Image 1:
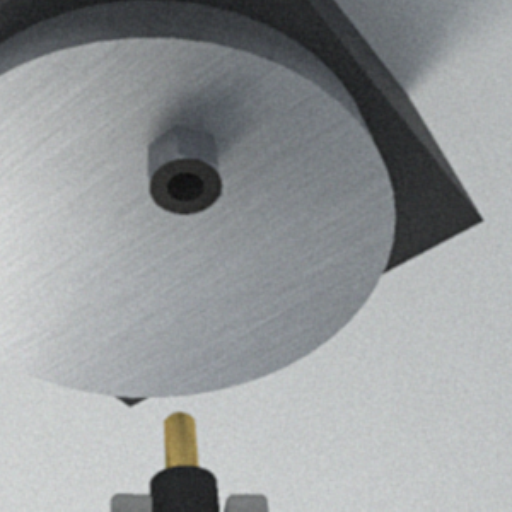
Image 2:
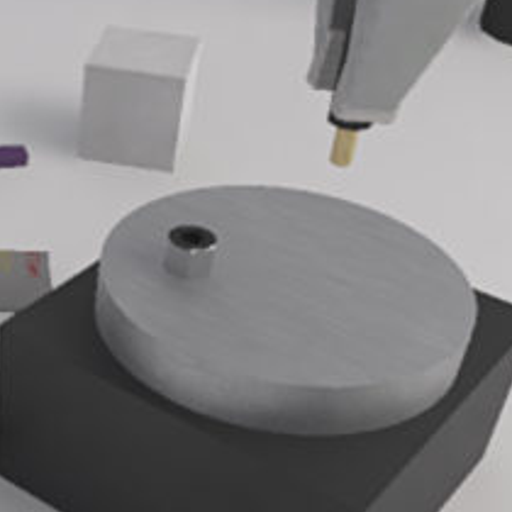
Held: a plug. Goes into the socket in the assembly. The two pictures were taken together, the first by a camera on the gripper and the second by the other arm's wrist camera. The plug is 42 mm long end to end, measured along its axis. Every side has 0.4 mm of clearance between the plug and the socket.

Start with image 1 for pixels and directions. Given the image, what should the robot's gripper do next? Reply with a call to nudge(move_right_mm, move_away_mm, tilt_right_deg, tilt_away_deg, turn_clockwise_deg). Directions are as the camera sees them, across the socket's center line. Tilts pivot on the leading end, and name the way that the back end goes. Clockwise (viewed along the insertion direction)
nudge(3.2, -34.3, -1, 0, 0)

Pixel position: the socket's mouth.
(185, 187)

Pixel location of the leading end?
(179, 418)

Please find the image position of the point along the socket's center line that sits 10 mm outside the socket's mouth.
(188, 229)

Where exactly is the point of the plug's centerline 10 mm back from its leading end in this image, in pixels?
(182, 477)

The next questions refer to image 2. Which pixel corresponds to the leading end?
(340, 163)

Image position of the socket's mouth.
(192, 237)

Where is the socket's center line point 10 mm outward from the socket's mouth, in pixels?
(197, 202)

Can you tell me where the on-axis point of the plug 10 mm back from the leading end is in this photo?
(348, 125)

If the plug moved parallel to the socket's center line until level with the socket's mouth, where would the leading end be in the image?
(323, 232)

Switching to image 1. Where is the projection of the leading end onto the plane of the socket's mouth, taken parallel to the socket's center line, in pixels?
(175, 324)
